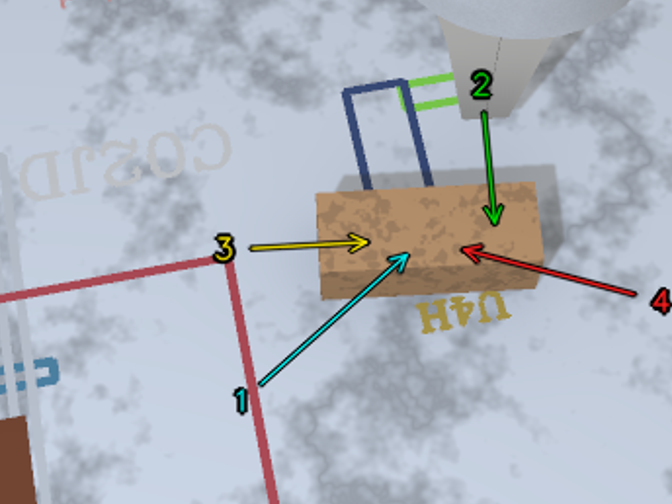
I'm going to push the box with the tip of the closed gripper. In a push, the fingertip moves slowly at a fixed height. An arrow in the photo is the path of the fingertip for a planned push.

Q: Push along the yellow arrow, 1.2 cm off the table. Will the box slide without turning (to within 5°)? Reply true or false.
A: true
